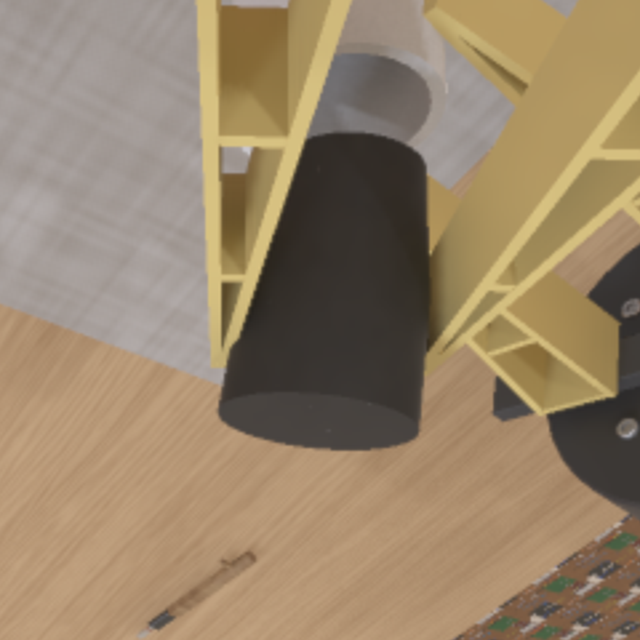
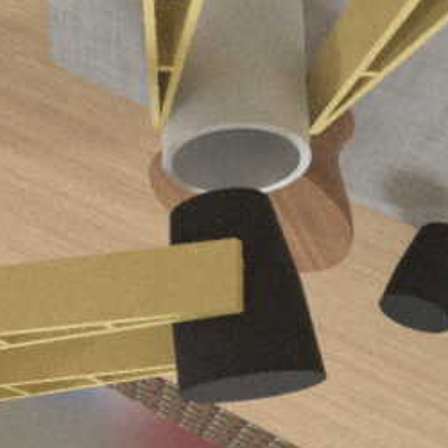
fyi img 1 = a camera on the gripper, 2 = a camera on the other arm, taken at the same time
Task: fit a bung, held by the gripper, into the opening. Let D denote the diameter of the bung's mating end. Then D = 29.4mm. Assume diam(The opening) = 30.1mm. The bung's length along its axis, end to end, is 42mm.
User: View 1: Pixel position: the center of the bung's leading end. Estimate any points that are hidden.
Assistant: [350, 170]

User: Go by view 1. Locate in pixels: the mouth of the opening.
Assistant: [336, 115]

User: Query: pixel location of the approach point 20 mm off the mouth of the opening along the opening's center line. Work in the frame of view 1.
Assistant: [337, 223]

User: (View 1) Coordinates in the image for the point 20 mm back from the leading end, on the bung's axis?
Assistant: [334, 288]

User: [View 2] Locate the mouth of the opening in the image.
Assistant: [234, 163]

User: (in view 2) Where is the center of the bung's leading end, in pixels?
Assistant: [219, 210]

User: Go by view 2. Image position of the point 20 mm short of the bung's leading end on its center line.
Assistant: [233, 290]

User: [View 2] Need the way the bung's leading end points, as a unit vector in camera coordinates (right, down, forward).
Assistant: [-0.09, -0.93, 0.34]

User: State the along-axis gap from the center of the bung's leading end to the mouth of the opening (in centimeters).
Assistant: 1.26

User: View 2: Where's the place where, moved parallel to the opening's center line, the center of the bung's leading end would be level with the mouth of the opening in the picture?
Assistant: [219, 164]

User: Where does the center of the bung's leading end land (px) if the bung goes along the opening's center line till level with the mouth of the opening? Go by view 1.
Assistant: [349, 102]

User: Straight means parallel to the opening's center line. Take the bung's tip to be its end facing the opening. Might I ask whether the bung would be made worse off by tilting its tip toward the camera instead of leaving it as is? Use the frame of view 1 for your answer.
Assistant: Yes

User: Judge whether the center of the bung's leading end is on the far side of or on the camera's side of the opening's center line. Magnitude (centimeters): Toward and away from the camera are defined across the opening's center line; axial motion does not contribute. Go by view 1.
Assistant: 0.30 cm to the camera's side

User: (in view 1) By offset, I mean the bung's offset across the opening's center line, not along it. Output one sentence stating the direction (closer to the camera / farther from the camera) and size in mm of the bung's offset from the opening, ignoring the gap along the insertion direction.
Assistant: The bung is 3.0 mm closer to the camera.

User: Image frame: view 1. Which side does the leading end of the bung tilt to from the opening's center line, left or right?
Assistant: Right
